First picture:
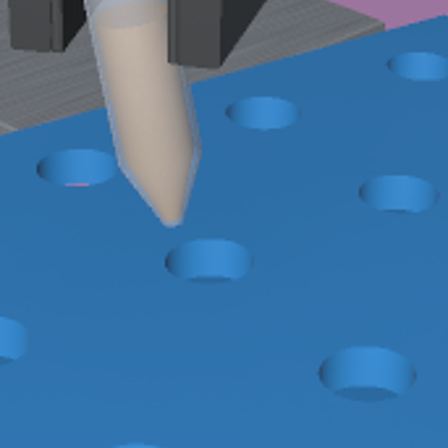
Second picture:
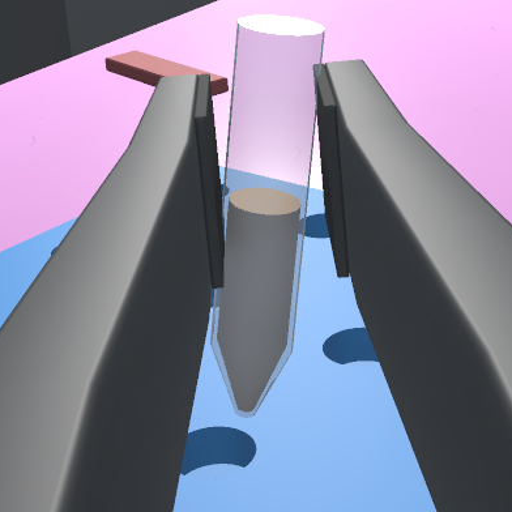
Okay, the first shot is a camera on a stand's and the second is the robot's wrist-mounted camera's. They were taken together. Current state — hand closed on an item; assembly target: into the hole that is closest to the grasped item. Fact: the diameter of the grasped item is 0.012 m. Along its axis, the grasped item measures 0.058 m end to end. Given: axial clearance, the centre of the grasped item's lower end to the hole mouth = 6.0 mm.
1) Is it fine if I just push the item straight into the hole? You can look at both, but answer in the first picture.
No. Swing the item's tail end 10° to the right, pivoting on its bottom. Move the item 5 mm to the right and 1 mm toward the viewer. Then guide it straight in.
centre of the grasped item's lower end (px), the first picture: [173, 221]
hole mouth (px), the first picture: [209, 261]
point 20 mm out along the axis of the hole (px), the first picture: [211, 139]
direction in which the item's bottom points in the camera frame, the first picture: [0.09, 0.91, 0.41]
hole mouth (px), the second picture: [212, 451]
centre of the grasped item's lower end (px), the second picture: [245, 412]
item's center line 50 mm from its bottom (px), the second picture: [275, 84]
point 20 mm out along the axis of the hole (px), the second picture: [198, 328]
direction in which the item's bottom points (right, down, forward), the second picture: [-0.08, 0.97, 0.21]
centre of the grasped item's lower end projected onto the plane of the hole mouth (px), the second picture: [249, 448]
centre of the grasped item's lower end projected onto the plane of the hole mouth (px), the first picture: [173, 257]
